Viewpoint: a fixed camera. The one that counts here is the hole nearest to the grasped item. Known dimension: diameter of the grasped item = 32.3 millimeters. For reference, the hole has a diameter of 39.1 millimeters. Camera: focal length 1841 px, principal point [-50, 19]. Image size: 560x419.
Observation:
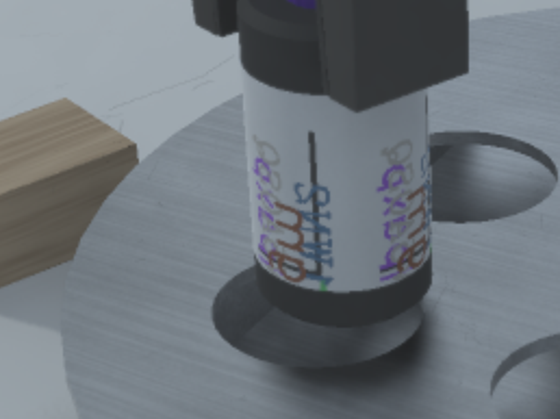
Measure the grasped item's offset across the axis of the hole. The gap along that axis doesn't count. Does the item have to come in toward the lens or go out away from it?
in

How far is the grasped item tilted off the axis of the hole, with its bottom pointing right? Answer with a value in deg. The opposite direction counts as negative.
-1.1

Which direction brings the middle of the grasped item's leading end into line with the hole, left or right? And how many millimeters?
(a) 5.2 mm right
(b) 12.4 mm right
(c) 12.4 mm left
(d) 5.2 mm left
d

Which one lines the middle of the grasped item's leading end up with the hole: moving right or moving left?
Left

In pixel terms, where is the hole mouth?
[316, 307]

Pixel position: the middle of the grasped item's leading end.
[343, 283]

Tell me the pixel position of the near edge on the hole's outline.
[320, 367]

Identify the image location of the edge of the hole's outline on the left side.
[211, 311]

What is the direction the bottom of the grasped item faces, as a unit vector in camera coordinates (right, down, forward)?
[0.13, 0.90, 0.42]

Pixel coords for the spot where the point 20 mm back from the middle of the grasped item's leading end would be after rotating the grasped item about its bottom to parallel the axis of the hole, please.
[336, 190]

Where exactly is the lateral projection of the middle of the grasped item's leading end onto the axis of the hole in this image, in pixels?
[315, 295]

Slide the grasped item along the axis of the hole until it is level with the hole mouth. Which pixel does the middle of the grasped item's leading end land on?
[344, 295]

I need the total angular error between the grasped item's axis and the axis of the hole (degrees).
2.0
